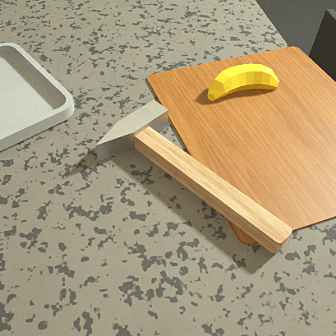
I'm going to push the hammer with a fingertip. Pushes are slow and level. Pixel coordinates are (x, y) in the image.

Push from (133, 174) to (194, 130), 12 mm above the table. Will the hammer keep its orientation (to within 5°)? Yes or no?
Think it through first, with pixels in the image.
In the image, it goes mostly right.
The center of mass is at (143, 134).
The push's line passes below the center of mass.
Pushing right, below the center of mass, turns it counterclockwise.
Answer: No
